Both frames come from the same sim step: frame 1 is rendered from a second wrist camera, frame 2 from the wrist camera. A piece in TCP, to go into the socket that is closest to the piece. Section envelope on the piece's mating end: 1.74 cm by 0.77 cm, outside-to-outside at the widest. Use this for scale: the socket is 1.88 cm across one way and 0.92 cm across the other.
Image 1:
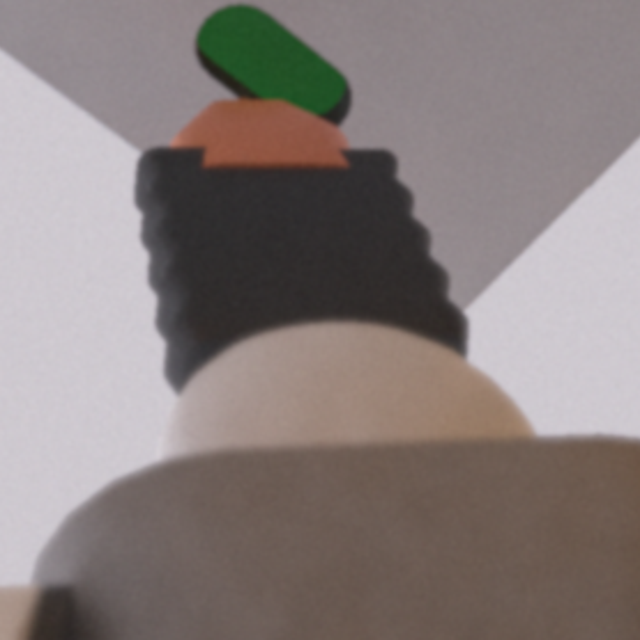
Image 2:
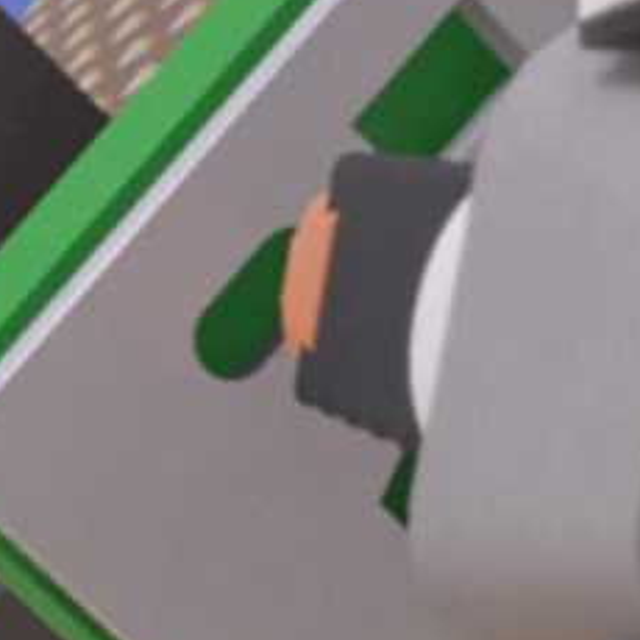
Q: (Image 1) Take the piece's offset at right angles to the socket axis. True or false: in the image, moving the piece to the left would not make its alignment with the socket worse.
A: False
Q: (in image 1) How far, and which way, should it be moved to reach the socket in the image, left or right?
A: 3 mm right
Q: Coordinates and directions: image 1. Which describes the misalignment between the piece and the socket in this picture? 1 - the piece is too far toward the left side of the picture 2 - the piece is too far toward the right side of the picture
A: 1
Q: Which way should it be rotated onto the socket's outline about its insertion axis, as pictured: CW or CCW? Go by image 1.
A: CW
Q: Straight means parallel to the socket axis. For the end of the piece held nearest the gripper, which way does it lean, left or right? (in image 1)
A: right
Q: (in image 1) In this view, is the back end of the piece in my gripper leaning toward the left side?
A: No
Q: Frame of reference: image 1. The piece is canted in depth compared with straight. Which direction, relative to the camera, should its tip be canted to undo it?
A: Away from the camera
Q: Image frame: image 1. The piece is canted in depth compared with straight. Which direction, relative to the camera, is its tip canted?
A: Toward the camera
